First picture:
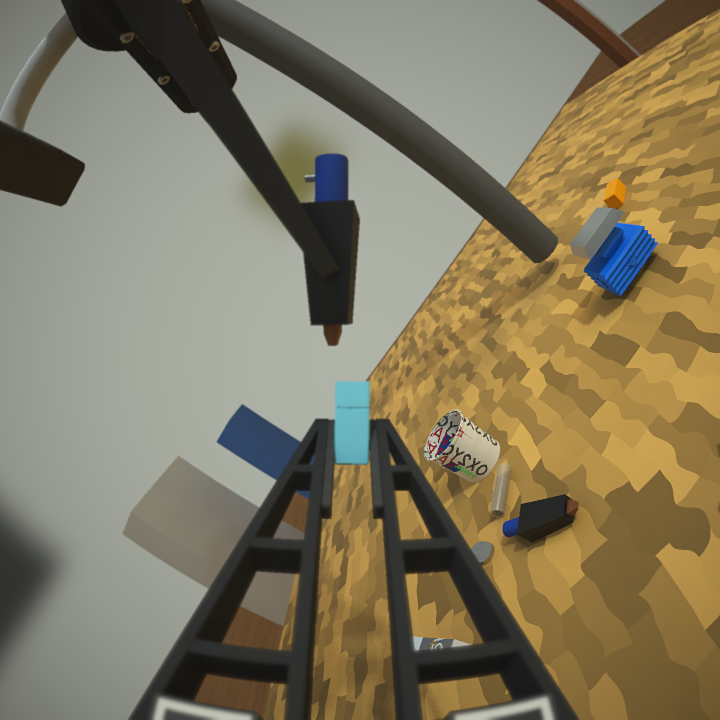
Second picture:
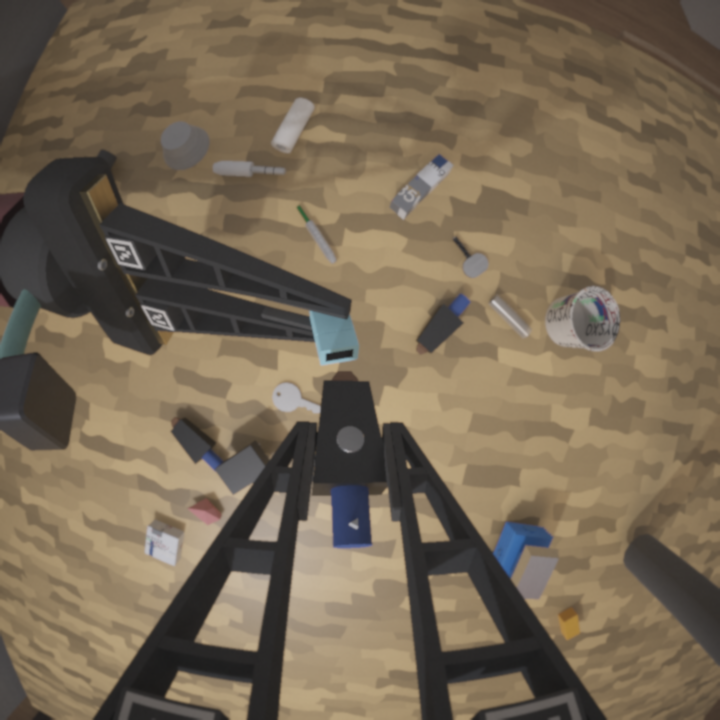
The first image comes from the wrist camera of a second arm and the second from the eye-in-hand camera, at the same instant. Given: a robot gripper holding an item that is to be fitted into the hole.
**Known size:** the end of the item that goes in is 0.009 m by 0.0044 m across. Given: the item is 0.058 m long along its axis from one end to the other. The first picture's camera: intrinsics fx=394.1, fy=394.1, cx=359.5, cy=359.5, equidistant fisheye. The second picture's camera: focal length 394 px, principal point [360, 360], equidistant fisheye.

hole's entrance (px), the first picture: [353, 382]
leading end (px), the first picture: [333, 345]
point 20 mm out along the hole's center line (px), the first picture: [354, 316]
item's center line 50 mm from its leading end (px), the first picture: [331, 184]
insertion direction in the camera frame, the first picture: [-0.01, 1.00, -0.08]
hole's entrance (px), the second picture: [339, 355]
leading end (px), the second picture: [344, 372]
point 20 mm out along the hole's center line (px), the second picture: [351, 403]
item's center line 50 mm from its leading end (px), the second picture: [351, 519]
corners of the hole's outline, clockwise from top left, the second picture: [326, 353], [353, 349], [352, 357], [326, 361]
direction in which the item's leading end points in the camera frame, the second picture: [-0.06, -0.84, 0.54]
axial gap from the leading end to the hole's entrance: 11.0 mm
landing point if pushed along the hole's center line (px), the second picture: [337, 346]
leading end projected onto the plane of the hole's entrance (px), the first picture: [332, 381]
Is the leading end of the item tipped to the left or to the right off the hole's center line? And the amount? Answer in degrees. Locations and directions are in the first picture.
right, 2 deg
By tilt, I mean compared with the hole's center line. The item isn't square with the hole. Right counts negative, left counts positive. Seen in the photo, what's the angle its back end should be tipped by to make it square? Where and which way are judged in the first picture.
-2°
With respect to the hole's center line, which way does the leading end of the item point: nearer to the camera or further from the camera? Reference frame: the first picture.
further
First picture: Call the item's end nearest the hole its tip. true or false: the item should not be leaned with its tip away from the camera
true
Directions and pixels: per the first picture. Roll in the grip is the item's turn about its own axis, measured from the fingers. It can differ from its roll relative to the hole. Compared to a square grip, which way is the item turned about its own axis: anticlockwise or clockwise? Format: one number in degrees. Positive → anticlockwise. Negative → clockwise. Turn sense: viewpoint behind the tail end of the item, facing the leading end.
-7
